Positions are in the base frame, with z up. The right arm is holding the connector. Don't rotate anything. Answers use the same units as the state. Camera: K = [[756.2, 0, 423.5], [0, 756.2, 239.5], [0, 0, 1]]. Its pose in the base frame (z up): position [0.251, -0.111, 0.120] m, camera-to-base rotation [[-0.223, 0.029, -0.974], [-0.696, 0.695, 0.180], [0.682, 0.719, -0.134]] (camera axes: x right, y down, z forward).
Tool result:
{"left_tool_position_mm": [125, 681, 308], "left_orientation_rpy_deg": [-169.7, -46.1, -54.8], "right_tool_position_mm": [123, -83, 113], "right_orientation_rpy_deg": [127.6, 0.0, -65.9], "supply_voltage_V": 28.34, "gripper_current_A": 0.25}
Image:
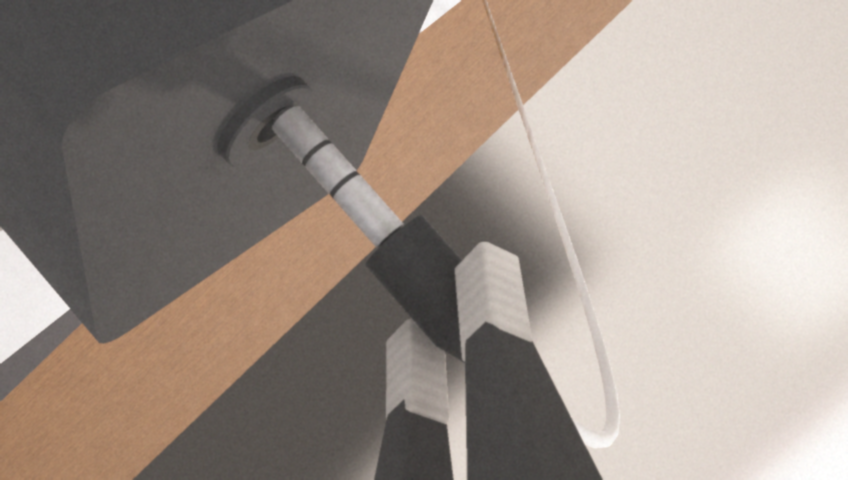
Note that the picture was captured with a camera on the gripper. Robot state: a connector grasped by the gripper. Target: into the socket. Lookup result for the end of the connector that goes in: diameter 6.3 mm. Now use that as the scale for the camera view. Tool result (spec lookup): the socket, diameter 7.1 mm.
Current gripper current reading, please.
0.25 A
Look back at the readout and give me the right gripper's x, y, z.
[123, -83, 113]
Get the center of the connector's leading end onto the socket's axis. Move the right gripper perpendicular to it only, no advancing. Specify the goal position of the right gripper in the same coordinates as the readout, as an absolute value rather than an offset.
[122, -80, 113]
